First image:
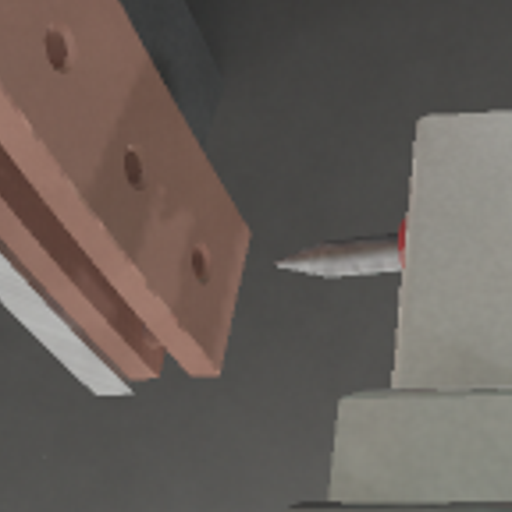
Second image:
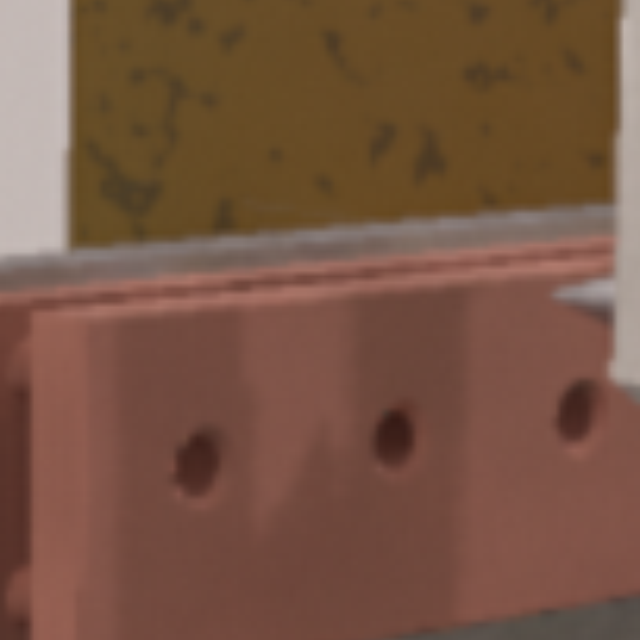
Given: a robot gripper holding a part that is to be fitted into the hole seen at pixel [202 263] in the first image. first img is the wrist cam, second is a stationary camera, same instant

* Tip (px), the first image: (277, 264)
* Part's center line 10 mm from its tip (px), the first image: (353, 256)
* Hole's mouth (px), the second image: (204, 468)
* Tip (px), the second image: (556, 295)
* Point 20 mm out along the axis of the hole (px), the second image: (396, 499)
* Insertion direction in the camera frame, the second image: [-0.64, -0.11, 0.76]
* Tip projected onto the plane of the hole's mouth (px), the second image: (347, 272)
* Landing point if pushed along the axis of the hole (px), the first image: (132, 278)
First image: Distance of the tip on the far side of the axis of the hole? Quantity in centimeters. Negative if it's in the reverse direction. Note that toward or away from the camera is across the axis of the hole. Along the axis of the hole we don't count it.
-2.1
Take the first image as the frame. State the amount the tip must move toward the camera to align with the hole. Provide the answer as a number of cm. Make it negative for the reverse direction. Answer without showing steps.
-2.1
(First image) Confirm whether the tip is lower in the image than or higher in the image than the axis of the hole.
Lower
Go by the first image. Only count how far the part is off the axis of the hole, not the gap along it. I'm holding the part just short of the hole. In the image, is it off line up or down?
down
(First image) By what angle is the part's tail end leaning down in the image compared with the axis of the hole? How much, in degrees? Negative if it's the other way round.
0
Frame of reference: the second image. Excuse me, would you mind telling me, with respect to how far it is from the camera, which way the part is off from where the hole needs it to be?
Too far from the camera
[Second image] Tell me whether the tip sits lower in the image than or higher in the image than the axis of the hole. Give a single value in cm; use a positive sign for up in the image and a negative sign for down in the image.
1.7
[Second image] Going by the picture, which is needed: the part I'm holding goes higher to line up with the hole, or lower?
lower
